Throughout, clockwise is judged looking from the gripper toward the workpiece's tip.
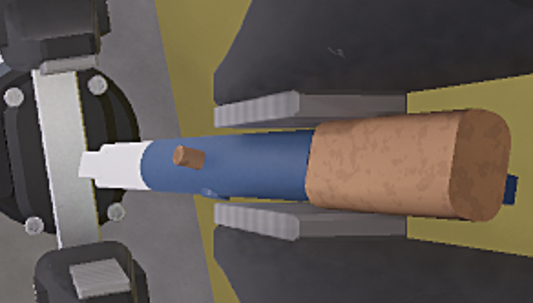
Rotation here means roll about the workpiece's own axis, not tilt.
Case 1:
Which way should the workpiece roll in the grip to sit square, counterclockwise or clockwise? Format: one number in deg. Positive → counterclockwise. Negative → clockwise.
12
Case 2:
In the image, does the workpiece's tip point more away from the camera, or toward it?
Away
